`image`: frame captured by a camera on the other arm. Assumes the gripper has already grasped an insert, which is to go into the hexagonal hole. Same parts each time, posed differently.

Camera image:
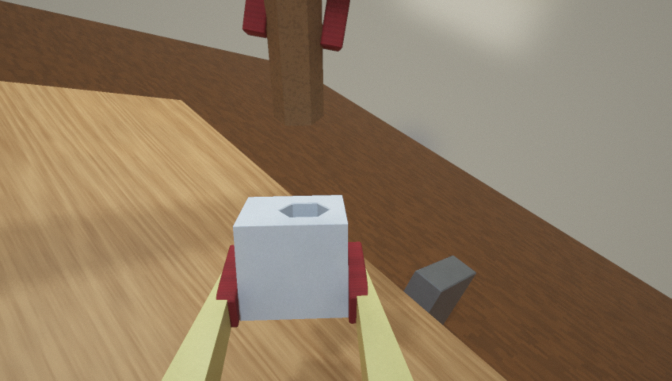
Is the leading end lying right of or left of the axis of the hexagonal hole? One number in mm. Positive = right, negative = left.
-0.8
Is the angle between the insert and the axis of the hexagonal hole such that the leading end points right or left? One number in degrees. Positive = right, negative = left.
1
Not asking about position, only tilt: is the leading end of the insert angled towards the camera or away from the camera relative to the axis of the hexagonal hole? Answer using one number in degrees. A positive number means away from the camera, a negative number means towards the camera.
18
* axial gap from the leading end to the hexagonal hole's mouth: 30.5 mm

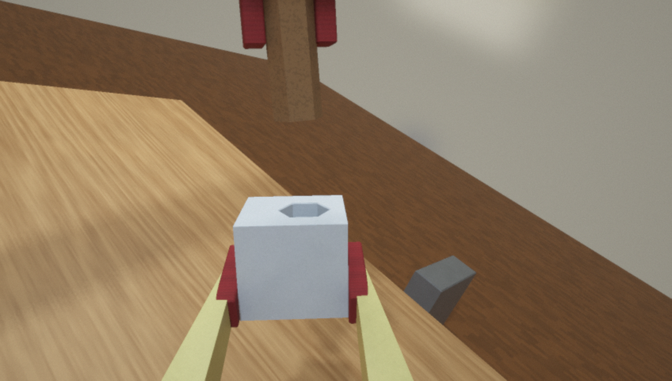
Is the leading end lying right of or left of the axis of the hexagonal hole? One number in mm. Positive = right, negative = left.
-1.0
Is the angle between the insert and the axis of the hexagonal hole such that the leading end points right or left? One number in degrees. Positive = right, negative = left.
3
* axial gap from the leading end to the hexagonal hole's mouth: 29.5 mm

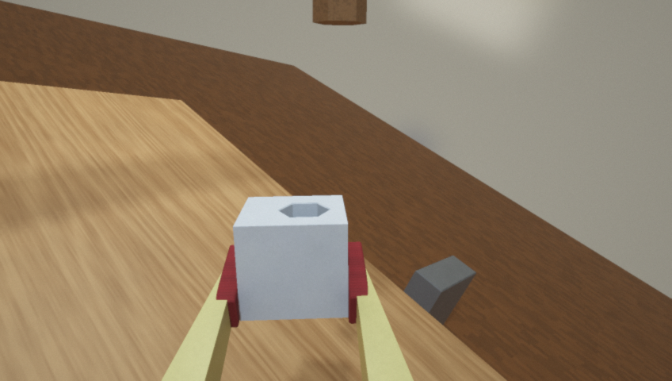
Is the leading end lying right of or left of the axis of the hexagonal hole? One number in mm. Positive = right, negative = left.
12.3
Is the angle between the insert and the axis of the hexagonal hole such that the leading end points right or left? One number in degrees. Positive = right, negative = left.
-1
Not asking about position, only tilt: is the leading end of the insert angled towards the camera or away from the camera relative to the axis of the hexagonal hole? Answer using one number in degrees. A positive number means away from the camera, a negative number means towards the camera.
0
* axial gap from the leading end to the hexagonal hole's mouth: 58.6 mm

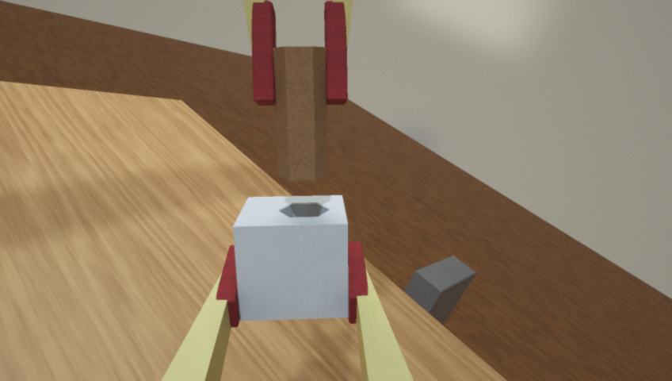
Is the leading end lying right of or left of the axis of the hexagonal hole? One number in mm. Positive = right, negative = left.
0.0
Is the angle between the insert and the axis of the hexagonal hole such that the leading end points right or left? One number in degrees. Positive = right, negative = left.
0
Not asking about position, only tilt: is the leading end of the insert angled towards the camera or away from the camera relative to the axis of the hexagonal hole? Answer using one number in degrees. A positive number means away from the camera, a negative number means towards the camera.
0
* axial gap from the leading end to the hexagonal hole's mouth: 11.7 mm
